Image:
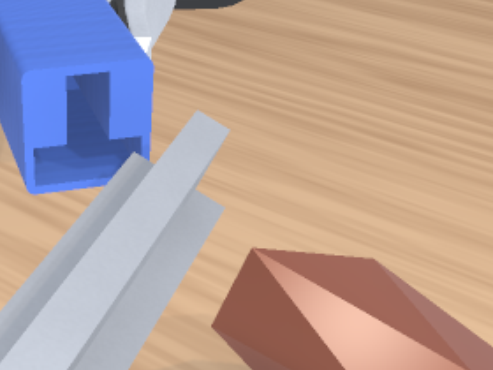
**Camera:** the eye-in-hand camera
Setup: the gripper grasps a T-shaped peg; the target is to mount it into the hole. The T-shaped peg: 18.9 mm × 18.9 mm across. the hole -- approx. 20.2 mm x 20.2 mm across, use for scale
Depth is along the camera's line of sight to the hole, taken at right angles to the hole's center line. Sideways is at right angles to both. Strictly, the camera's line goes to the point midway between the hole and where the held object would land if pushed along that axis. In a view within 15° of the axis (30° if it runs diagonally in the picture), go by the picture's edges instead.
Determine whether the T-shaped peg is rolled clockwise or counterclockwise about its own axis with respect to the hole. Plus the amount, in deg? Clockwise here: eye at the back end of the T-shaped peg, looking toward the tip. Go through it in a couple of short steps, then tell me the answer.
Across its tip, its midline runs from (149, 137) to (230, 186)
Matched to the hole, that would run from (145, 155) to (236, 169)
So it's rolled about 24° clockwise
Final answer: 24° clockwise
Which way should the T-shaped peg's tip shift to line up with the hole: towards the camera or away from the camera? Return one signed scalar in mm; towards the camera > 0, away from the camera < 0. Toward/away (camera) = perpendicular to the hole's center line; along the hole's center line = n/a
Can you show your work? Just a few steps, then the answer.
Tip at (189, 162), hole at (88, 128)
Gap along the axis ≈ 12.0 mm
Pushed straight in, it lands at (169, 132)
Its miss has a component of 48.4 px away from the camera
Scale that way ≈ 4.88 px/mm
Offset = 48.4 / 4.88 = 9.9 mm
Final answer: 9.9
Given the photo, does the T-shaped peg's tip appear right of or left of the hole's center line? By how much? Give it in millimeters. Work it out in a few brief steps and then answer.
Tip at (189, 162), hole at (88, 128)
Gap along the axis ≈ 12.0 mm
Pushed straight in, it lands at (169, 132)
Its miss has a component of 67.5 px right
Scale that way ≈ 5.63 px/mm
Offset = 67.5 / 5.63 = 12.0 mm
Final answer: 12.0 mm right
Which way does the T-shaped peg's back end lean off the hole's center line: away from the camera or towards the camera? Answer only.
Towards
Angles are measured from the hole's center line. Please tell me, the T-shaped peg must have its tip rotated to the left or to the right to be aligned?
To the left.
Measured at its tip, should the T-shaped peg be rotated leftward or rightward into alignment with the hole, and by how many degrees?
Leftward, 27°
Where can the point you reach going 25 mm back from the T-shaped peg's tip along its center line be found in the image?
(145, 225)
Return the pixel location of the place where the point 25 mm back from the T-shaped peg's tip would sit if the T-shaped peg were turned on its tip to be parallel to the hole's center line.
(239, 235)
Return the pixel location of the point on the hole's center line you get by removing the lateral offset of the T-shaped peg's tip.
(104, 159)
